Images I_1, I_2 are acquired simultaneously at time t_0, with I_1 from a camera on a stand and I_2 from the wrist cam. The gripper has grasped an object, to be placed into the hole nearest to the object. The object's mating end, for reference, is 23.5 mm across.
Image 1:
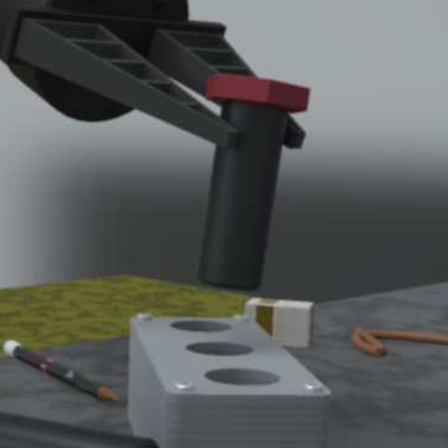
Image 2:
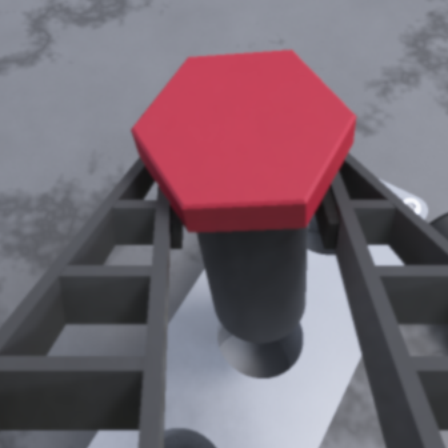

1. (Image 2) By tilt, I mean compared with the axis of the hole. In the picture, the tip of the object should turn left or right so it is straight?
left
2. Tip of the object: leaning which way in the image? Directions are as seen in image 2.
Right
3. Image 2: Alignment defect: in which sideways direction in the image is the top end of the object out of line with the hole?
Left
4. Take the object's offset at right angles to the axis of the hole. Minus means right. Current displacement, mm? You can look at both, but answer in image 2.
2 mm
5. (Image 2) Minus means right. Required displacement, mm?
-2 mm
